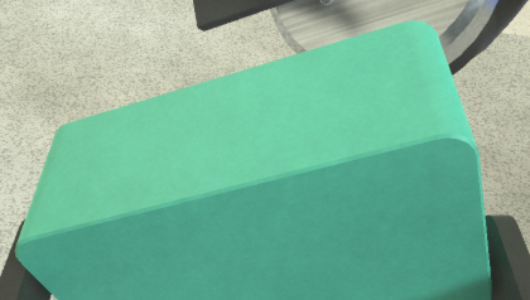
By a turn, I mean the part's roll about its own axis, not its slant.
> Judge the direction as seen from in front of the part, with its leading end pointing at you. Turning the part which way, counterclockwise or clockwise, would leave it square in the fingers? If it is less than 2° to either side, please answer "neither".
Counterclockwise
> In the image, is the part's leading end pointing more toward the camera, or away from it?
Away
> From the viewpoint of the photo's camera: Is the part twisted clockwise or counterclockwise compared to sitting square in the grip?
Counterclockwise
